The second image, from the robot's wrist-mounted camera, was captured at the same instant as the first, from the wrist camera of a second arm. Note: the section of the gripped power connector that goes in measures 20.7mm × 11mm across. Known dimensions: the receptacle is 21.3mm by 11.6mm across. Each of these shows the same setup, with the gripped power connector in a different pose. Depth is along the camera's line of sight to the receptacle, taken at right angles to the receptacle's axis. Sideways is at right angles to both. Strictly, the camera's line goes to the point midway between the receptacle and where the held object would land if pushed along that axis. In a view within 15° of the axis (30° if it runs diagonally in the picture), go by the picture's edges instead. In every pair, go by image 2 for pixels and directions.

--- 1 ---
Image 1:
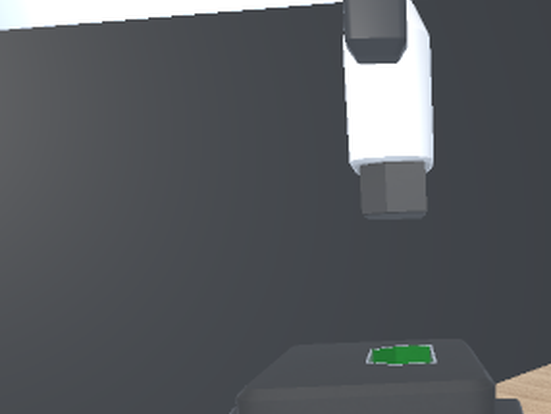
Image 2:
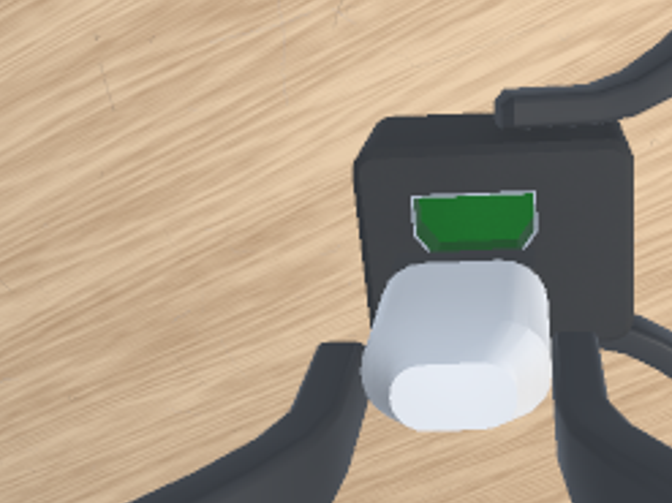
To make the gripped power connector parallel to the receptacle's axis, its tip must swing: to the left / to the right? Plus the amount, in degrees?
0°
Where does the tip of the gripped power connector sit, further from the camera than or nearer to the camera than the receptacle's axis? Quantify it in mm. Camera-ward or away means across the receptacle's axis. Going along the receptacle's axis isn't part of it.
0 mm
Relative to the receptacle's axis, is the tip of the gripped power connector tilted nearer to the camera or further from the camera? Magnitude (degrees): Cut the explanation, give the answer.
0°
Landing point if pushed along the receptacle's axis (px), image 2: (475, 226)

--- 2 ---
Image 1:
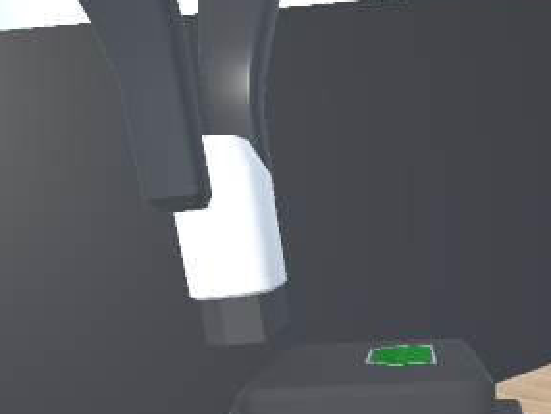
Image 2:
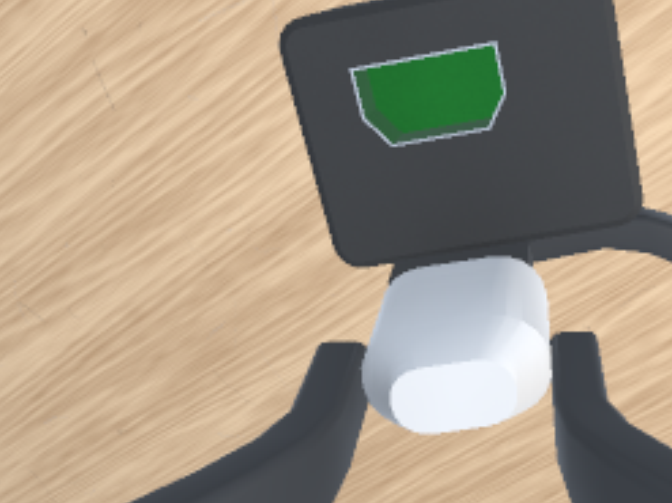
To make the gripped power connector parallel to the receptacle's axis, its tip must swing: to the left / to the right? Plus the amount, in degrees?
5° right
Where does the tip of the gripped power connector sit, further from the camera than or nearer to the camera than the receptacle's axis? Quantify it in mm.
22 mm further
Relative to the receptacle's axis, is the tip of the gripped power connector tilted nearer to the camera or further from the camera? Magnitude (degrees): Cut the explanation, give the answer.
1° nearer
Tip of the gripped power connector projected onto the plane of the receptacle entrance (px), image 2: (471, 272)

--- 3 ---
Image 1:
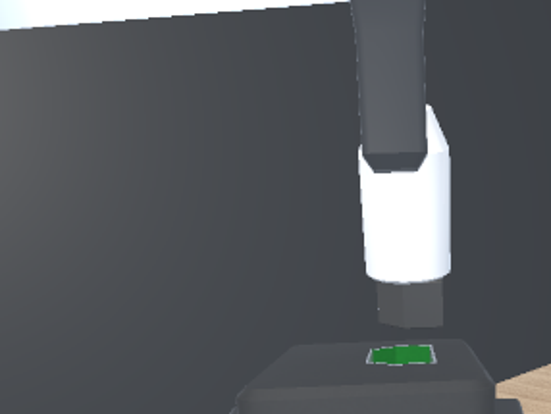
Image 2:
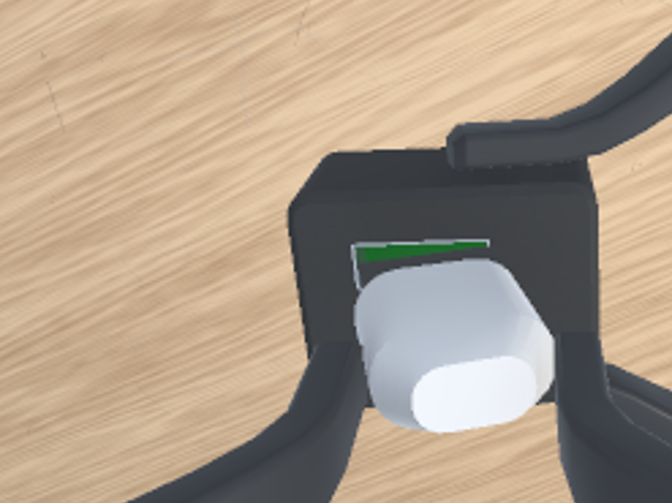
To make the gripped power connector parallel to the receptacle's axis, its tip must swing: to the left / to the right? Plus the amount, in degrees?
14° right
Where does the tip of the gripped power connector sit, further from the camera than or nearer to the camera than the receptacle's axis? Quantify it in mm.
2 mm nearer
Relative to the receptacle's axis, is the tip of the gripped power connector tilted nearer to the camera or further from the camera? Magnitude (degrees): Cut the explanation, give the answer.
4° further
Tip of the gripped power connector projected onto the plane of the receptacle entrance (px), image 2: (433, 265)

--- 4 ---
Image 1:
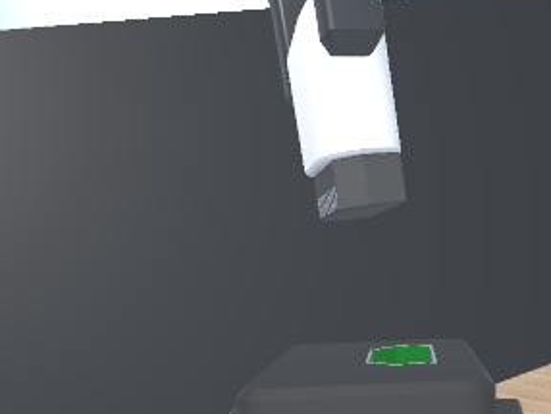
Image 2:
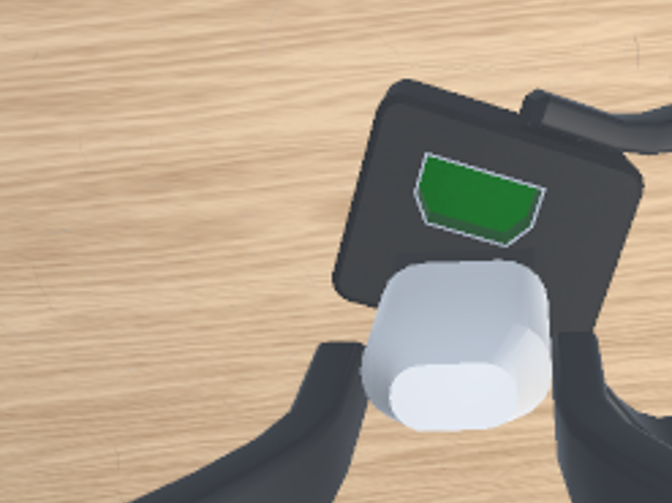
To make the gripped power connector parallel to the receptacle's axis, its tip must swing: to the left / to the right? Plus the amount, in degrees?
3° left
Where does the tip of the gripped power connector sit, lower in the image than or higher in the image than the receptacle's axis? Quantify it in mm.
6 mm lower
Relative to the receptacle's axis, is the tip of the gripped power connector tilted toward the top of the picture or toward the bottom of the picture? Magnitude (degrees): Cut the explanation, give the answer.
5° up
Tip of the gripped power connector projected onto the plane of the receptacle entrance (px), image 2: (467, 237)

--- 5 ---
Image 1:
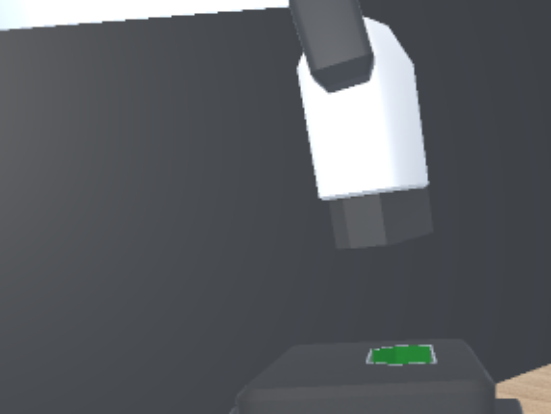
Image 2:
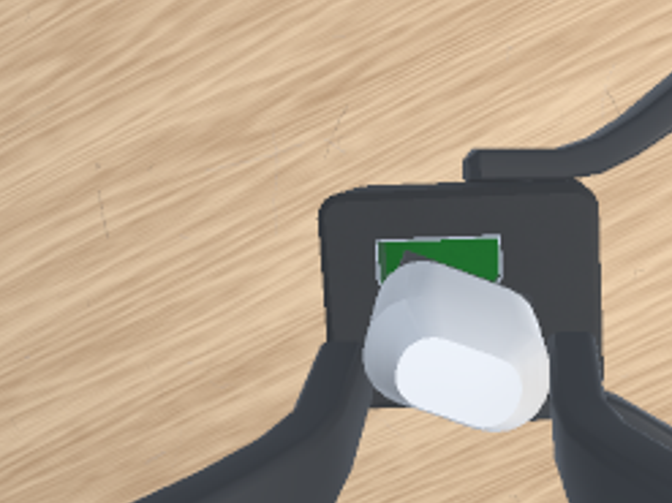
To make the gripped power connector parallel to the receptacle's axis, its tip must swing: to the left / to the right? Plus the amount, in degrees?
5° right
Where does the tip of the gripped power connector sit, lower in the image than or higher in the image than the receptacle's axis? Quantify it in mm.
2 mm lower
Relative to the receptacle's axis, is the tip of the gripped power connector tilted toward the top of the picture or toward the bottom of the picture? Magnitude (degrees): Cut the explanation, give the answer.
5° up
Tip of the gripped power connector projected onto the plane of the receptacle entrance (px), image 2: (465, 283)
